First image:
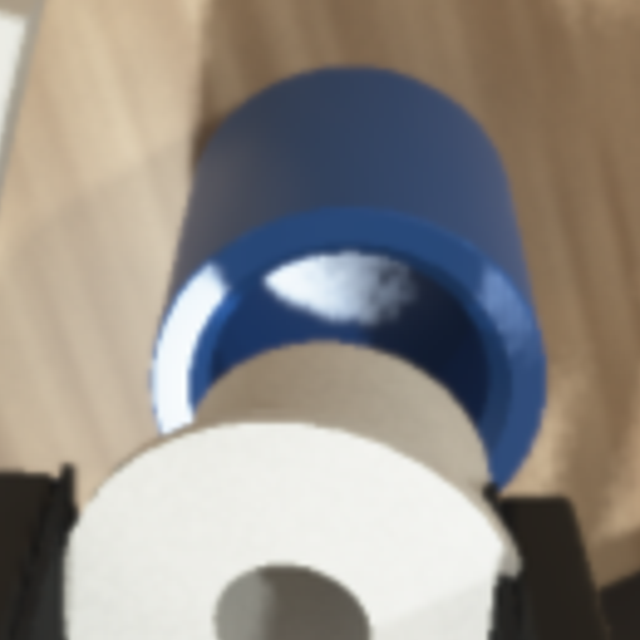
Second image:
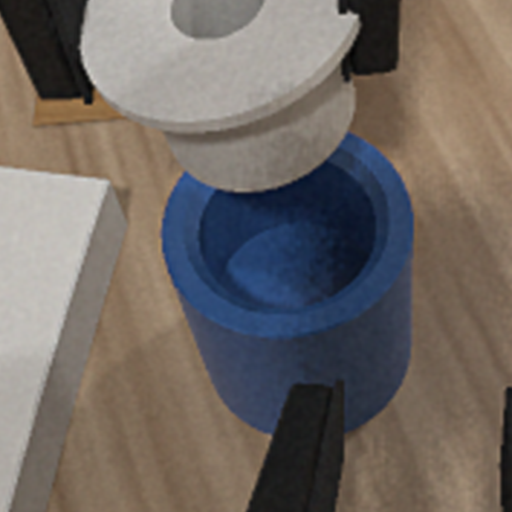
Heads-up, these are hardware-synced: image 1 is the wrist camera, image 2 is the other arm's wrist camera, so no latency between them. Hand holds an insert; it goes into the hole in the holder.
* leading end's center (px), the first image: [333, 480]
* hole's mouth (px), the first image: [349, 392]
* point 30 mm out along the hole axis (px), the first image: [348, 568]
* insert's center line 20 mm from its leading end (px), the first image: [294, 619]
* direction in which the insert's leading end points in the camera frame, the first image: [0.16, -0.35, 0.92]
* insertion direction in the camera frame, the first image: [0.03, -0.35, 0.93]
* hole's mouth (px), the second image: [285, 221]
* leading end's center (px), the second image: [259, 109]
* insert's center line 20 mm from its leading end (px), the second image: [220, 9]
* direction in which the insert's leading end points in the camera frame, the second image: [0.11, 0.54, 0.84]
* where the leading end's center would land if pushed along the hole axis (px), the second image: [275, 201]
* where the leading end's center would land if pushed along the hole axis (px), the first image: [336, 357]
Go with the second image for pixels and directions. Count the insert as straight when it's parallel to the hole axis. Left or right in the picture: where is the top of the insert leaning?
Left
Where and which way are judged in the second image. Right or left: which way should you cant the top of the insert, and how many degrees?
Right, 7.7 degrees
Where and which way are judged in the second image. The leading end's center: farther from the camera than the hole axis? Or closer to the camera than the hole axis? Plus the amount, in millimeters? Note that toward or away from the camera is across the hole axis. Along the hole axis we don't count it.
farther, 3.8 mm
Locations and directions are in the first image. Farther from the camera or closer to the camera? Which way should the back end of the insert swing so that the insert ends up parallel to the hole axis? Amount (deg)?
0.0°
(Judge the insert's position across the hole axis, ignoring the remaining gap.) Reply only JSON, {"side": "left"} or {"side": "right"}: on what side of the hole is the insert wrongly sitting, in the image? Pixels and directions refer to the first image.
{"side": "left"}
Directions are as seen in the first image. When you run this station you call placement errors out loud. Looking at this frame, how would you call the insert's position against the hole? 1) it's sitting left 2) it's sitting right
1
